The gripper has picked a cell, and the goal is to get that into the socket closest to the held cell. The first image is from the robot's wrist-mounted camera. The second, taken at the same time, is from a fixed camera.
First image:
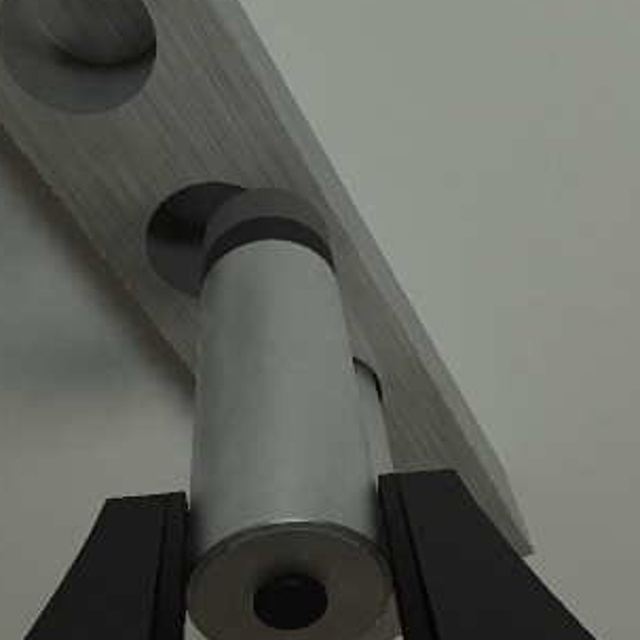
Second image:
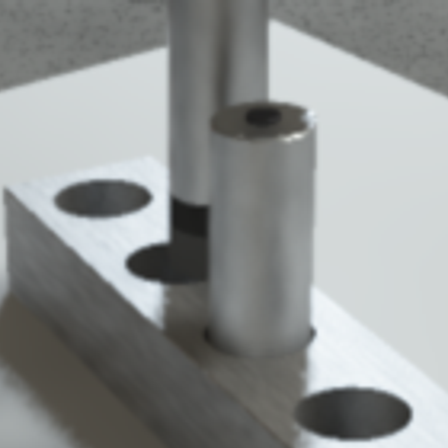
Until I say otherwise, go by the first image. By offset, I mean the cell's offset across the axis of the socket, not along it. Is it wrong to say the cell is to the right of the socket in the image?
No

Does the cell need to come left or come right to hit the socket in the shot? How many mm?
Left, 8.7 mm
